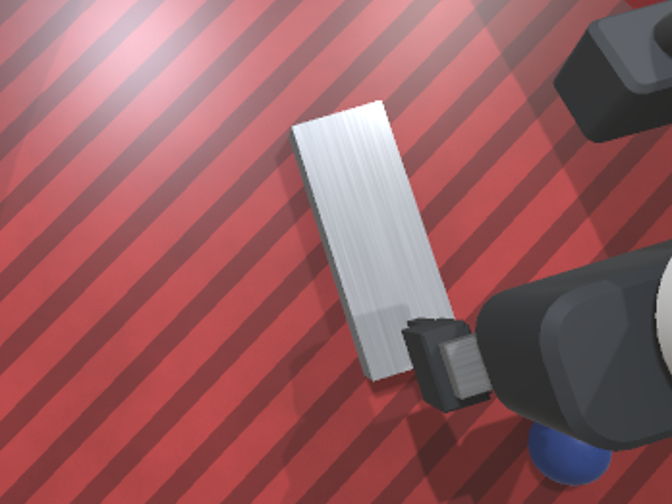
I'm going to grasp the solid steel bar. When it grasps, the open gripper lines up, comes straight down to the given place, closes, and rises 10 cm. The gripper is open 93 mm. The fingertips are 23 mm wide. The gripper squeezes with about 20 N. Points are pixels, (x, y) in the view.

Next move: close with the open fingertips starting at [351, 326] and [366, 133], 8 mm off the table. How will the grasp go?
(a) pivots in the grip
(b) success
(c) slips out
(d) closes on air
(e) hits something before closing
e
